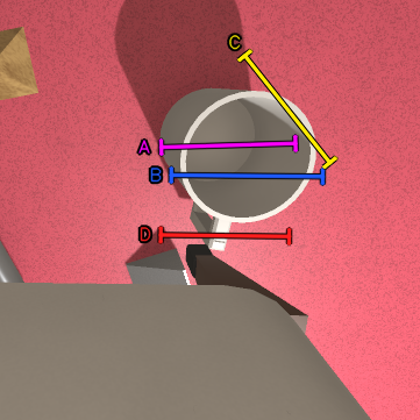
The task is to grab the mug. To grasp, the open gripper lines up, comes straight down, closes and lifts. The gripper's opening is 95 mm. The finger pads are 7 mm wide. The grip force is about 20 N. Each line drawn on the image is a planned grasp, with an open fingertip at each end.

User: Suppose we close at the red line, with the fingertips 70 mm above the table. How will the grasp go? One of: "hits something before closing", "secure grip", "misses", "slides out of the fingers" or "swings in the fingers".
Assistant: secure grip
